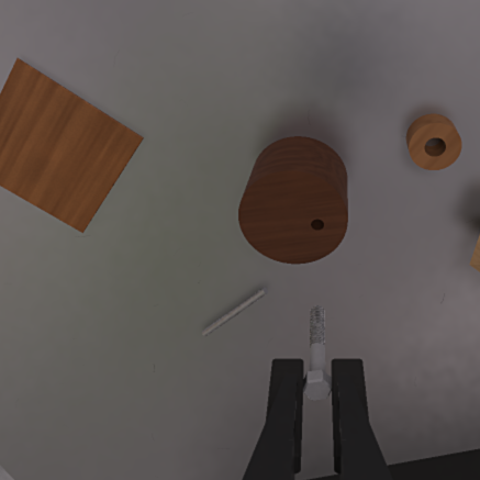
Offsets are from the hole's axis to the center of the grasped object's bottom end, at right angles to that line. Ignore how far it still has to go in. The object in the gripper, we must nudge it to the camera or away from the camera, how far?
Away from the camera, 1.5 mm.
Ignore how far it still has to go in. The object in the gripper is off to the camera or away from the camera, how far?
To the camera, 1.5 mm.
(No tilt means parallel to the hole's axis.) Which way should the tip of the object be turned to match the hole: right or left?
Right
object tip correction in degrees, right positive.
3
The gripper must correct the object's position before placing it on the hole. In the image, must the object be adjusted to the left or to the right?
To the left
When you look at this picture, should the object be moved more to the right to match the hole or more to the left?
left
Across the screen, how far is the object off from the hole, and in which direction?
2.7 mm to the right
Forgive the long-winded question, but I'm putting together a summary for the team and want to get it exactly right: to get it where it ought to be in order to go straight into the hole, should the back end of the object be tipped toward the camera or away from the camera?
Away
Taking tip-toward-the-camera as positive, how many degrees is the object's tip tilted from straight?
-3 degrees
